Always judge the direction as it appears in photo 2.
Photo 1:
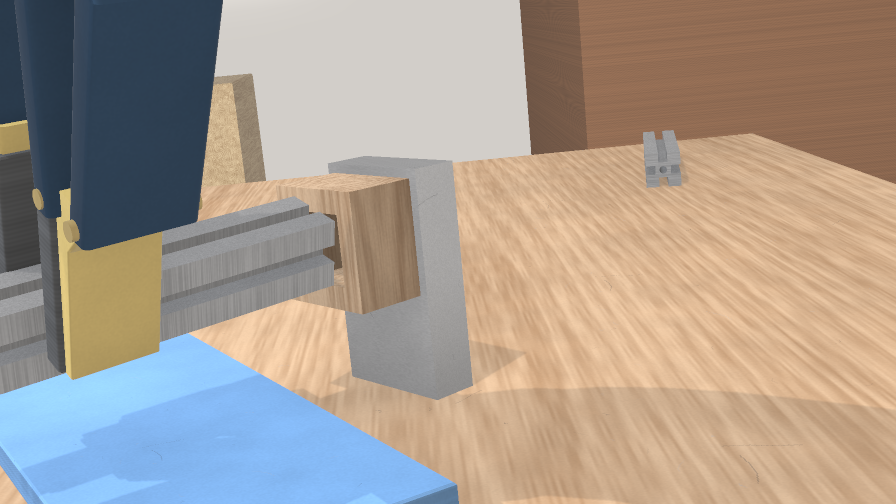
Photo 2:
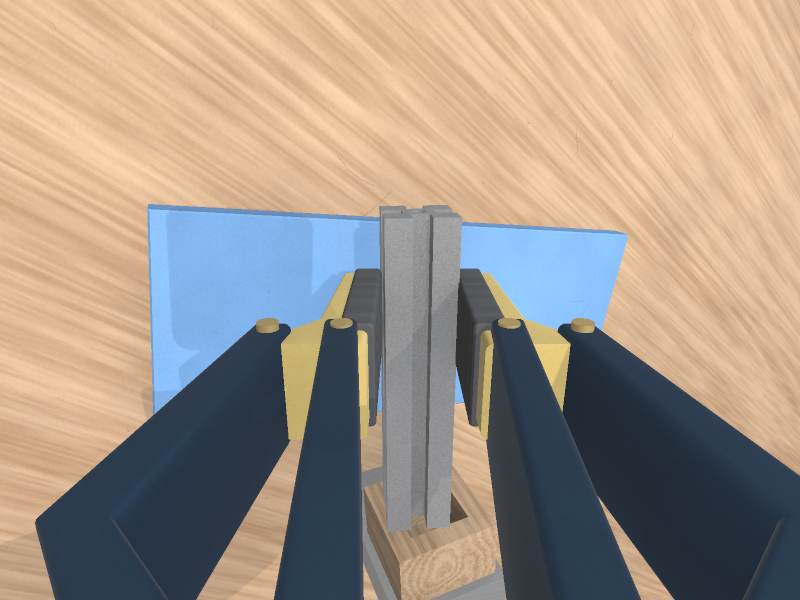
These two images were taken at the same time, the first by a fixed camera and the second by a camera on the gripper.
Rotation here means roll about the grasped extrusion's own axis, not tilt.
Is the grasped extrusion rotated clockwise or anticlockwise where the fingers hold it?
anticlockwise
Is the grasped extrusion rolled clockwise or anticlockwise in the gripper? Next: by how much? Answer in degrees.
6 degrees anticlockwise
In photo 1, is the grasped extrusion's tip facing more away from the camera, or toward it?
away
